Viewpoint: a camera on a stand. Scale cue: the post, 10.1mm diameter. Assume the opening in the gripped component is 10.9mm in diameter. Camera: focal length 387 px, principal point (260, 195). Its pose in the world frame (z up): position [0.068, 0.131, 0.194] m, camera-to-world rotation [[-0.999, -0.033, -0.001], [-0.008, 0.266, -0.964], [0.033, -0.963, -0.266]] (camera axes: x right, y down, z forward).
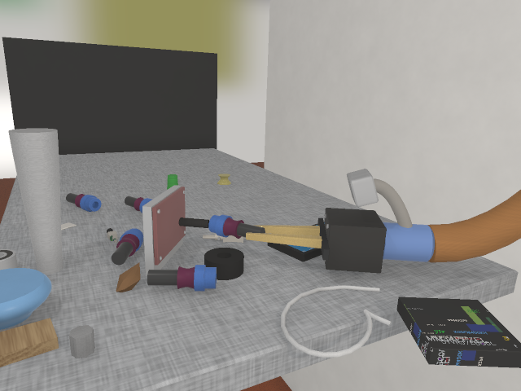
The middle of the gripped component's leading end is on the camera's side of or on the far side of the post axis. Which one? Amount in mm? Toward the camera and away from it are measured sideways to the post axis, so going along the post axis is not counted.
Unclear from this view: probably between 5 mm to the camera's side and 14 mm to the far side. A closer look or another angle would help.

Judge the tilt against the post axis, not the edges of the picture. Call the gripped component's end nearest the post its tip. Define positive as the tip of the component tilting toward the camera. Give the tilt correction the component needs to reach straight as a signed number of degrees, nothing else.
17

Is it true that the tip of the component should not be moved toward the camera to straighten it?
No

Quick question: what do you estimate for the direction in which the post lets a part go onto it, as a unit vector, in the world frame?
[0.99, -0.13, 0.00]

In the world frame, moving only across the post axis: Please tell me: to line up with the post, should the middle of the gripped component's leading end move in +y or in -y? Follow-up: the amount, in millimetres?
Can't tell exactly from this view: somewhere between 4 mm -y and 9 mm +y. A closer look or another angle would help.

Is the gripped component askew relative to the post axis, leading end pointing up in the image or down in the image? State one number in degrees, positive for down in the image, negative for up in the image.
-7

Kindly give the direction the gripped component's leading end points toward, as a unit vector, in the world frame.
[0.90, -0.43, 0.01]

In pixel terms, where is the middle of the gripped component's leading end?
(213, 223)

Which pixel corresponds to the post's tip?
(208, 223)

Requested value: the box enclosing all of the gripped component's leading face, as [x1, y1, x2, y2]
[208, 214, 218, 232]

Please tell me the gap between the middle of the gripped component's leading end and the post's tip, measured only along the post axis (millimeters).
4 mm

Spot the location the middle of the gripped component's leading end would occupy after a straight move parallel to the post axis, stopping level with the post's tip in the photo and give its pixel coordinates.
(209, 223)
